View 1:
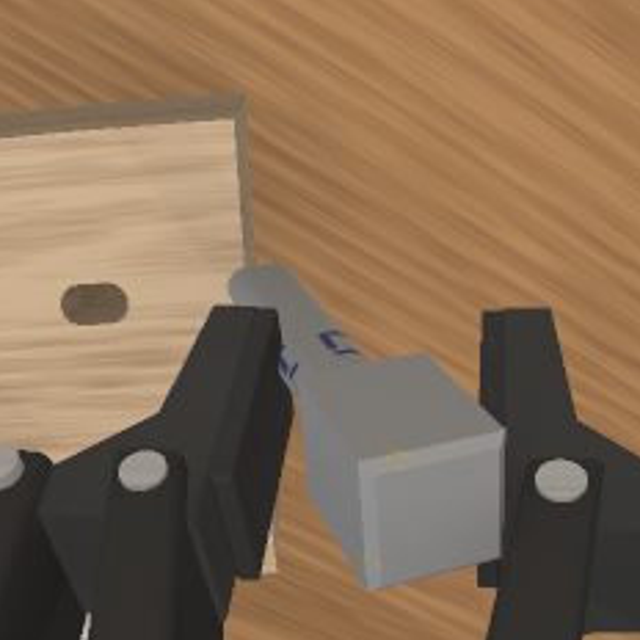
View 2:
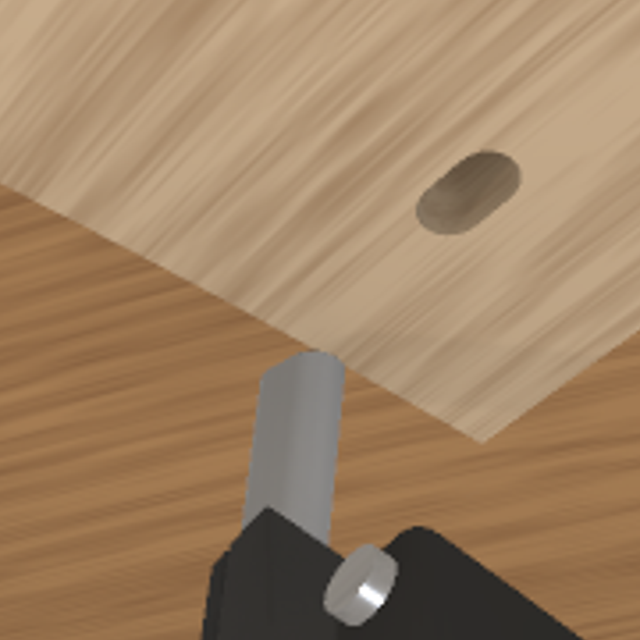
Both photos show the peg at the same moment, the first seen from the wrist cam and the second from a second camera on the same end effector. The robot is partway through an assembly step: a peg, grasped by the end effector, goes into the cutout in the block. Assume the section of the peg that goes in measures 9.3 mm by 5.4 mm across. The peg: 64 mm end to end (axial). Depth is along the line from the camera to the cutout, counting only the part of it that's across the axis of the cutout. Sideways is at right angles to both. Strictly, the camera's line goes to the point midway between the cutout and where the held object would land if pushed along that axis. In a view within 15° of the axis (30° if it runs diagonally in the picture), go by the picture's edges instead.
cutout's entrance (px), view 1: (94, 304)
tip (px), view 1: (259, 283)
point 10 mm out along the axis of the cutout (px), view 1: (80, 332)
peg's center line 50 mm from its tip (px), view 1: (381, 443)
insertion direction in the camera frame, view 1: [-0.15, -0.40, 0.90]
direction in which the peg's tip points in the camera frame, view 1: [-0.41, -0.36, 0.84]
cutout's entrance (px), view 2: (468, 194)
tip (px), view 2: (302, 372)
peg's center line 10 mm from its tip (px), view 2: (292, 466)
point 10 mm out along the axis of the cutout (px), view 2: (488, 271)
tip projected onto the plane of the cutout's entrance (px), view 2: (301, 361)
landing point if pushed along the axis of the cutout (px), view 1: (260, 280)
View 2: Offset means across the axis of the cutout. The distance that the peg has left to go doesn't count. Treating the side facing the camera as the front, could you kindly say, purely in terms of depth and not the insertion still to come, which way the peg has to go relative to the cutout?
Toward the front
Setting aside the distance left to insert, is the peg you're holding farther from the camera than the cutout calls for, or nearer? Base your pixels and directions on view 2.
Farther
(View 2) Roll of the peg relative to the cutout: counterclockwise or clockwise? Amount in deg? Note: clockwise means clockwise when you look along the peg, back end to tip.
0°
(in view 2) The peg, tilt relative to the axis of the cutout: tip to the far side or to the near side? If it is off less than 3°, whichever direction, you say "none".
near side
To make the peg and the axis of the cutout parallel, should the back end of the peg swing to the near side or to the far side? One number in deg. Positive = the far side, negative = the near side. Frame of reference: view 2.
-11
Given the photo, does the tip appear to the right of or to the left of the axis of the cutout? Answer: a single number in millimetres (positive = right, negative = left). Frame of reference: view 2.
-17.2
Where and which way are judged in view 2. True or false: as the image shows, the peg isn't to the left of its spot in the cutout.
False
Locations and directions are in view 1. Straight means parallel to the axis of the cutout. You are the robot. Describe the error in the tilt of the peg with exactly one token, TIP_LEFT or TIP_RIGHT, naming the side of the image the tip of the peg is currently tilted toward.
TIP_LEFT
